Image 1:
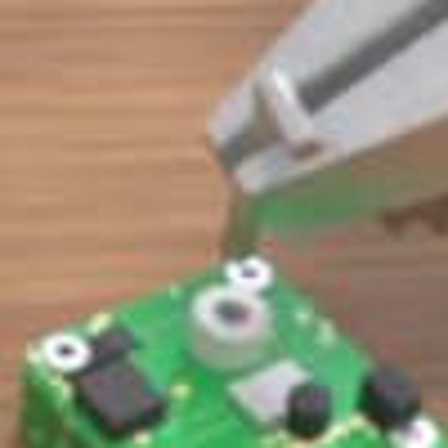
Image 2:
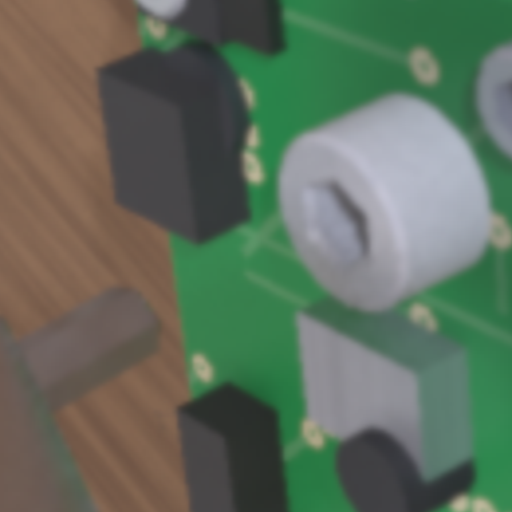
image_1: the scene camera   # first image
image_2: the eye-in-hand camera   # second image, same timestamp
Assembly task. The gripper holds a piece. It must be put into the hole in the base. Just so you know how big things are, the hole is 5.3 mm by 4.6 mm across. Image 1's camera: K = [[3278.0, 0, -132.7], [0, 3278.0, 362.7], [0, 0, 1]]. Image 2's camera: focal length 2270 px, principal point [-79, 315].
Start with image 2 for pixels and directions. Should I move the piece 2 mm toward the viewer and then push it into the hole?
No. Tilt the piece's rear end 3.8 degrees toward the top of the picture and 2.7 degrees toward the viewer, pivoting on its tip. Roll it 13.1 degrees anticlockwise, as seen from its rear end. Then make that move, and guide it straight in.
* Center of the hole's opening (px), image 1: [232, 310]
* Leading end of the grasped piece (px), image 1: [234, 256]
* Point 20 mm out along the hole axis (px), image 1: [249, 202]
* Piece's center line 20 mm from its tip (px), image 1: [260, 150]
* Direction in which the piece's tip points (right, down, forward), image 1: [-0.08, 0.66, 0.74]
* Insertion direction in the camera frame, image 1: [-0.04, 0.71, 0.70]
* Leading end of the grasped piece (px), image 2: [140, 316]
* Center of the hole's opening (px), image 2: [336, 225]
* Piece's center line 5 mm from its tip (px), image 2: [67, 358]
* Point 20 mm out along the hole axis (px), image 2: [42, 368]
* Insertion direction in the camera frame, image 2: [0.84, -0.39, 0.38]
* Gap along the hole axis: 12 mm
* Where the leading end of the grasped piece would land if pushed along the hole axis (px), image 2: [313, 232]
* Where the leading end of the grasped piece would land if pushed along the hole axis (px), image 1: [224, 321]
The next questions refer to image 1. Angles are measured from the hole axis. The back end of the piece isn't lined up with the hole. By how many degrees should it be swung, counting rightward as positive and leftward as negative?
-3.2°
